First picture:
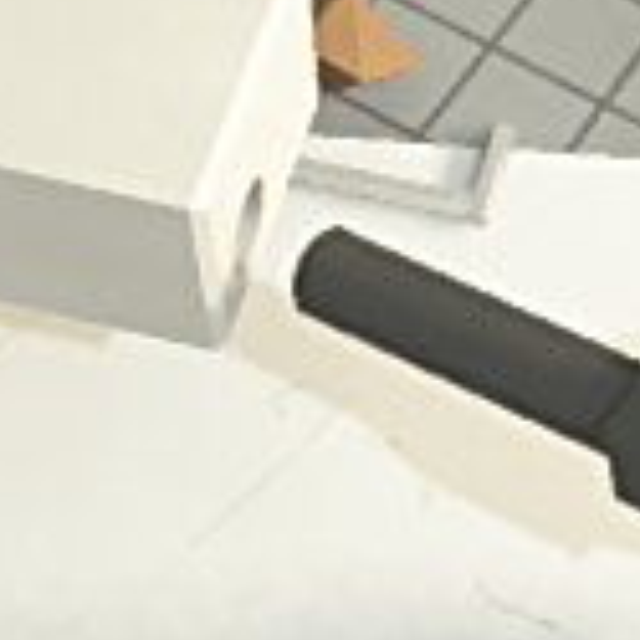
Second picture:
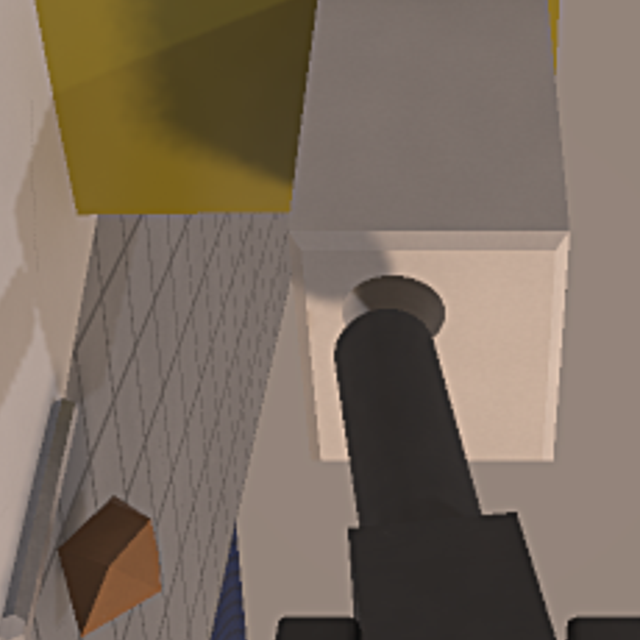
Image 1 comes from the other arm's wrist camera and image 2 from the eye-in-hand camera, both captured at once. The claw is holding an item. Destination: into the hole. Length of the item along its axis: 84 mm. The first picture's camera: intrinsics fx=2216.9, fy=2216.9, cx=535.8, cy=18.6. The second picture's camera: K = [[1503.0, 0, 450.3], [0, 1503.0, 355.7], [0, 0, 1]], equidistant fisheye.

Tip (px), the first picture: (312, 266)
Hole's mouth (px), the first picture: (248, 225)
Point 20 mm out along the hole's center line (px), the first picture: (385, 256)
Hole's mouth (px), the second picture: (393, 313)
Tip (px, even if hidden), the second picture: (383, 348)
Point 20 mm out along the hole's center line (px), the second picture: (389, 420)
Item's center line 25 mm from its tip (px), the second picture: (404, 448)
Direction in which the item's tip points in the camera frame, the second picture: [-0.14, -0.47, 0.87]
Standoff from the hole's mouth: 10 mm
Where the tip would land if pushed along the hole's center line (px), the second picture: (386, 294)
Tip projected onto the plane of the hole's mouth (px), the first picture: (241, 249)

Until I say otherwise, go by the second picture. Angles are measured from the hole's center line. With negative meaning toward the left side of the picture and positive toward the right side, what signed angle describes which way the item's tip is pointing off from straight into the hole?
-7°

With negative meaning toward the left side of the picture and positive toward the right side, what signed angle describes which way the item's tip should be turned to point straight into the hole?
+7°

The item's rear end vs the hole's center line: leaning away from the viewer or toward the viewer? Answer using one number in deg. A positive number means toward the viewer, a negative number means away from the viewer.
17

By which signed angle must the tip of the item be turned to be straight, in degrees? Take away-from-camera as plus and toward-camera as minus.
-17°

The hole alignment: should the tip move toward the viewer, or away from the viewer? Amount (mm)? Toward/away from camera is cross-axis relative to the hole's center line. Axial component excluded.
4 mm away

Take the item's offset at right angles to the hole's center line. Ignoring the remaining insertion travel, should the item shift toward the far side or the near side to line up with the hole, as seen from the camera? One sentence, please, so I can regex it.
It should shift toward the far side.

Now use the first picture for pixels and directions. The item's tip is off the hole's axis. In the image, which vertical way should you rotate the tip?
Down

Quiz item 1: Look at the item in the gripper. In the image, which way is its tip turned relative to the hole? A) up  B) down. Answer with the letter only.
A
